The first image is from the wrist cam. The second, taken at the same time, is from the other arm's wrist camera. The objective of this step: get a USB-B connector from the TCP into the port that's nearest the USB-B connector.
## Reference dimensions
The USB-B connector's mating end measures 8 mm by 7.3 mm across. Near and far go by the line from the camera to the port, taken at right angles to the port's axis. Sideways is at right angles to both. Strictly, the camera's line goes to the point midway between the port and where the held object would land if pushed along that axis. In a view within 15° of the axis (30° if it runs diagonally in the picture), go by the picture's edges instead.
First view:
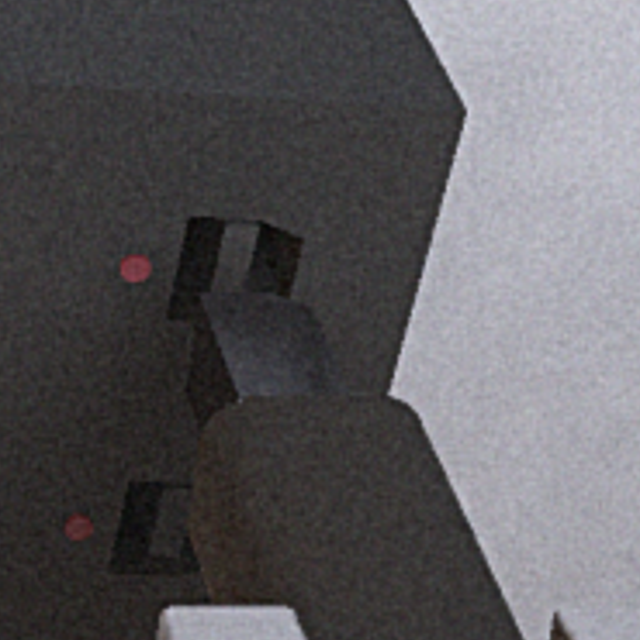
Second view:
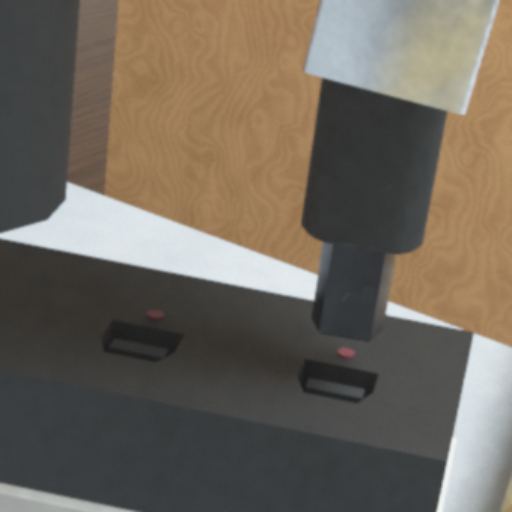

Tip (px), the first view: (248, 339)
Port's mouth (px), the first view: (236, 272)
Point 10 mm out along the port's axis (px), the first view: (274, 374)
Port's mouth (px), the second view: (336, 381)
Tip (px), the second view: (347, 323)
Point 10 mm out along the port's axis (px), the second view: (348, 301)
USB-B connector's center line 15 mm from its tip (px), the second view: (367, 198)
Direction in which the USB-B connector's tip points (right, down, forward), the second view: [-0.14, 0.85, 0.51]
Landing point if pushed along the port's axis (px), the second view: (338, 378)
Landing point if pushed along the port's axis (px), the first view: (222, 269)
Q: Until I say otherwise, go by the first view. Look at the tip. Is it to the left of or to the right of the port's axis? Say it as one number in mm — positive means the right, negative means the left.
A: -1
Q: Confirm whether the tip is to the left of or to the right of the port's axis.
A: Left
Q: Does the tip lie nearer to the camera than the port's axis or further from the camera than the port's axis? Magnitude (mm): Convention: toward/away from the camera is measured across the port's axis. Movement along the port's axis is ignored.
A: 1 mm nearer
